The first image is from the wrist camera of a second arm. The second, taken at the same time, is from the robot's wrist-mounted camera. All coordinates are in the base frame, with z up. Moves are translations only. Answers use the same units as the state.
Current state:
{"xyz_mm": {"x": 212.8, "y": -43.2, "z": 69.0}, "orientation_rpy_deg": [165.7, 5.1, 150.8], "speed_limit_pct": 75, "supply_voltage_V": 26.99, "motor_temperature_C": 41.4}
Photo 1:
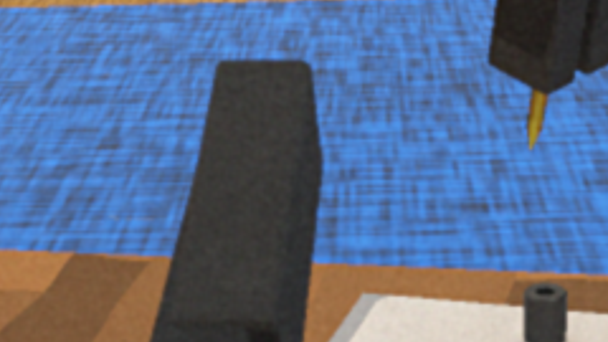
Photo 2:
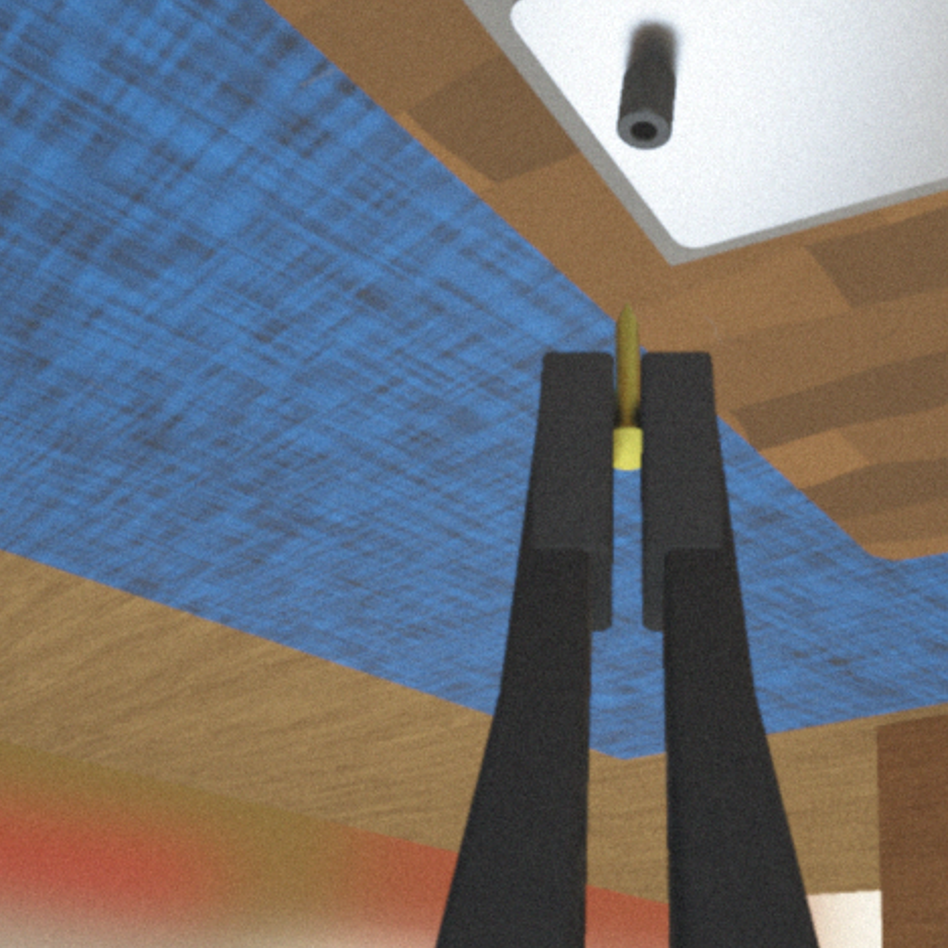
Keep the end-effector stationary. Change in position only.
{"x": 0.0, "y": 0.0, "z": 0.0}
